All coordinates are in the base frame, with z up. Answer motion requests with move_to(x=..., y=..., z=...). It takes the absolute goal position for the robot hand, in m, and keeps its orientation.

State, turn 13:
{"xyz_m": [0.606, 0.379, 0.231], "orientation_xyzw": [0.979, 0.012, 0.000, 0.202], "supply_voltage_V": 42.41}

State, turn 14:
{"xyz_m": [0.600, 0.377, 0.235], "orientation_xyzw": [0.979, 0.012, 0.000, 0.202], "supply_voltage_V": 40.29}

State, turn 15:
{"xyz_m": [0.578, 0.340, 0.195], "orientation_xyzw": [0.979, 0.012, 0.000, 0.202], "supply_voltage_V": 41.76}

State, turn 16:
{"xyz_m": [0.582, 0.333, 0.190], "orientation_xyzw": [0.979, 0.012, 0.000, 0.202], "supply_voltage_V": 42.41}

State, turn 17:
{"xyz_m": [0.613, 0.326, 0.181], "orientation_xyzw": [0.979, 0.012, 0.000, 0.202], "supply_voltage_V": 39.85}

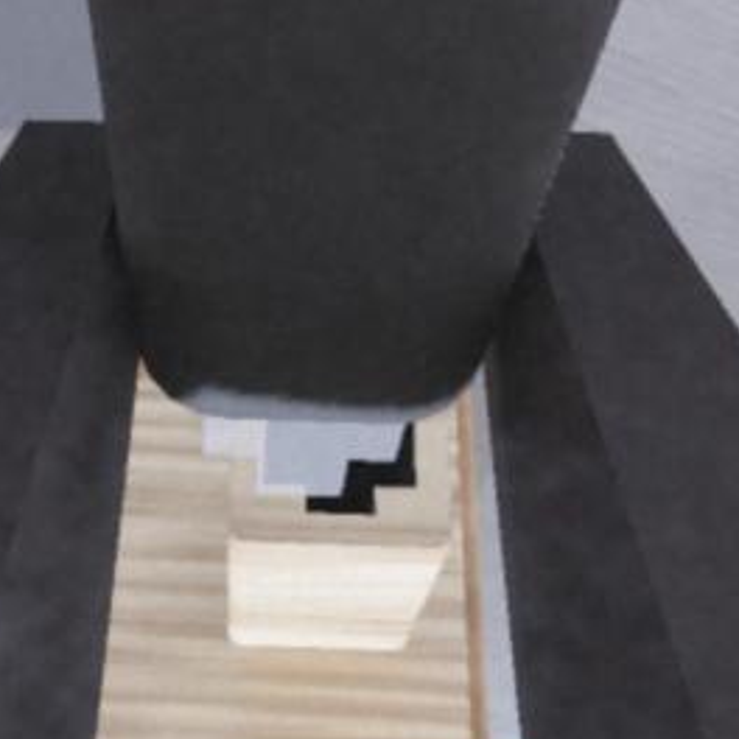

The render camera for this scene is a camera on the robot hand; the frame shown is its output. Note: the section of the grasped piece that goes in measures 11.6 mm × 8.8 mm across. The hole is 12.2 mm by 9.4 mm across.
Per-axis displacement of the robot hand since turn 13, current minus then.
[0.007, -0.053, -0.050]

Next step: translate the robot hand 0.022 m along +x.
move_to(x=0.635, y=0.326, z=0.181)
